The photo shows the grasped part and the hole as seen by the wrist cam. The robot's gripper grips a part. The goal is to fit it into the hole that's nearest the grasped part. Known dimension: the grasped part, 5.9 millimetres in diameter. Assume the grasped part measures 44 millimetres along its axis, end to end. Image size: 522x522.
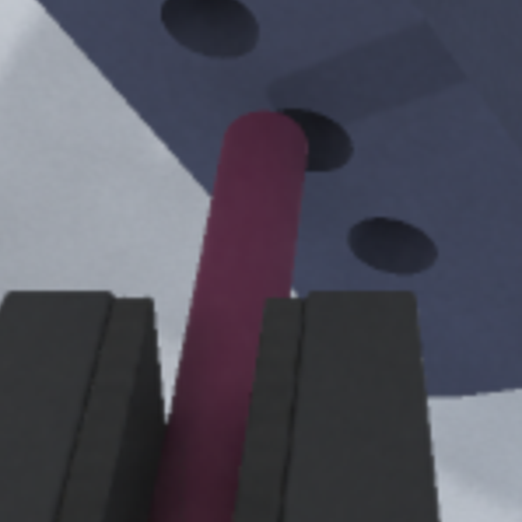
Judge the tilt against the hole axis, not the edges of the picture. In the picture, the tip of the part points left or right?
left
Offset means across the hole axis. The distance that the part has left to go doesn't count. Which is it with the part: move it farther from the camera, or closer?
Move it farther from the camera, 1.9 mm.
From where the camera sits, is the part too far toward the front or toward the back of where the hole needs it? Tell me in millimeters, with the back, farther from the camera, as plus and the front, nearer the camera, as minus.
-1.9 mm
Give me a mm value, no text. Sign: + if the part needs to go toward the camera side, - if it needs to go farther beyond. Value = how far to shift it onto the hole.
-1.9
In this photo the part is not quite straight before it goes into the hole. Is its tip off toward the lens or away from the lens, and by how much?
Away from the lens, 18°
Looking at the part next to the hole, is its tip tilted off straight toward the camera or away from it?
Its tip is tilted off away from the camera.
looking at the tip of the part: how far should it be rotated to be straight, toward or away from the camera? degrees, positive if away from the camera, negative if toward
-18°
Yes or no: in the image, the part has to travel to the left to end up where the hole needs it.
No
